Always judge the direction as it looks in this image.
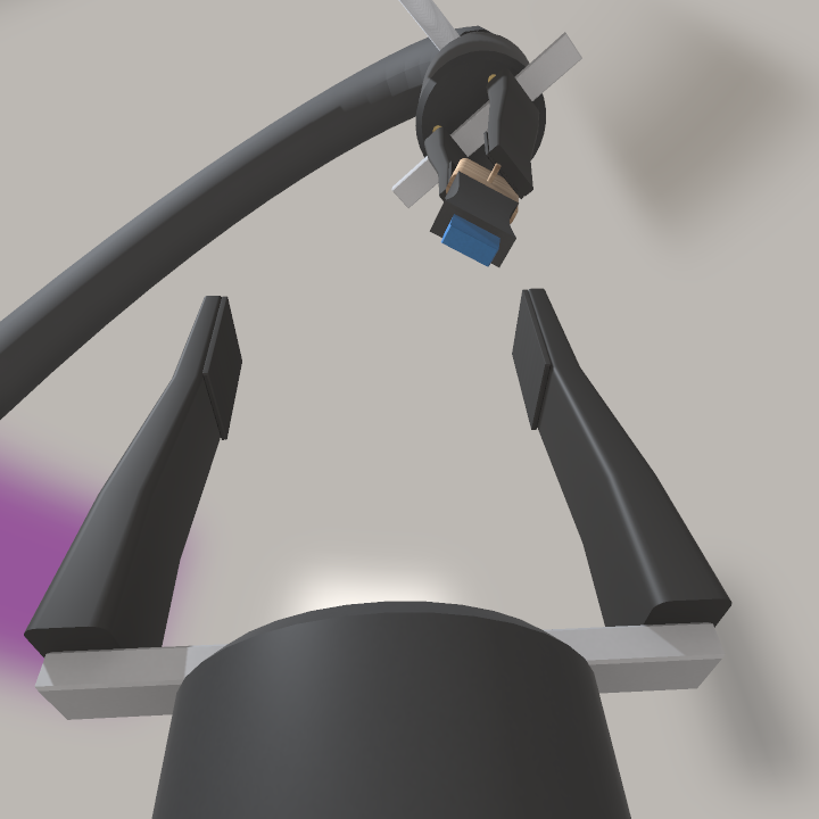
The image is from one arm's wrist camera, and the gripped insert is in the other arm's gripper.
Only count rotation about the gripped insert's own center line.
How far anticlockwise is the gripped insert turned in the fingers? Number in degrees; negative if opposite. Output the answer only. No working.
24
